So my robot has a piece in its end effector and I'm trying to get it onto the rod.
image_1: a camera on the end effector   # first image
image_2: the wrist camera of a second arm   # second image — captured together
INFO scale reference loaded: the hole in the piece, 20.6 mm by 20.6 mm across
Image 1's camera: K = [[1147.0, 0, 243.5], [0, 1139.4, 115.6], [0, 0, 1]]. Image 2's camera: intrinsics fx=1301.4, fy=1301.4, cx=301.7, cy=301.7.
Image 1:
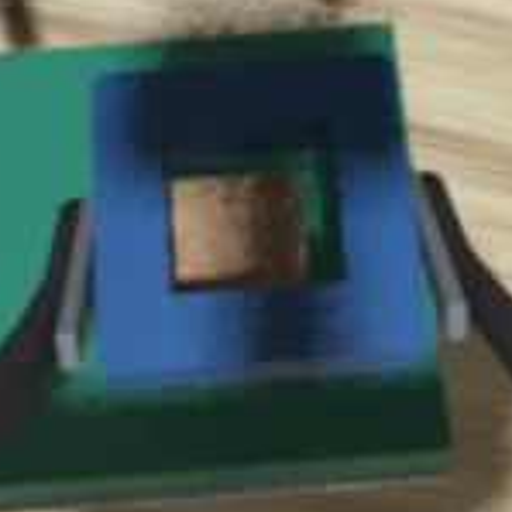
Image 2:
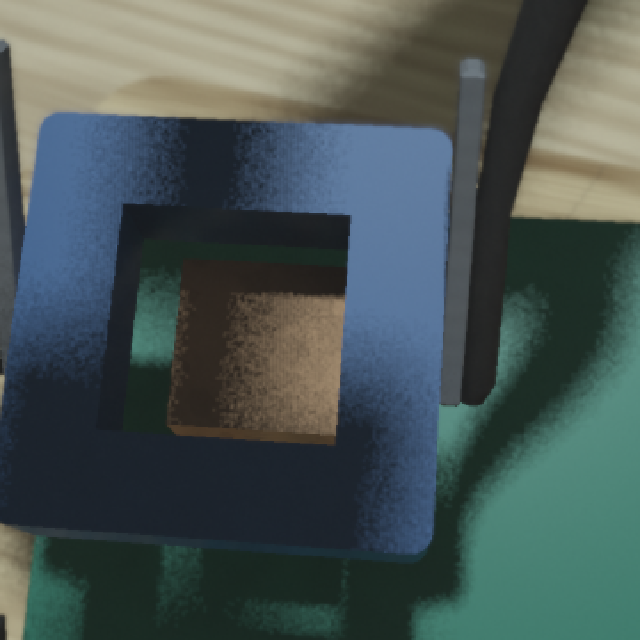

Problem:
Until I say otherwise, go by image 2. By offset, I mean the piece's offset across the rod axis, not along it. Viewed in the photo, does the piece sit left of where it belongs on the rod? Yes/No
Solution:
Yes

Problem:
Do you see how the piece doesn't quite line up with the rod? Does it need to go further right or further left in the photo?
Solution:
It needs to go further right.

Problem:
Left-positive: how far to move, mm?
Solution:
-2.0 mm
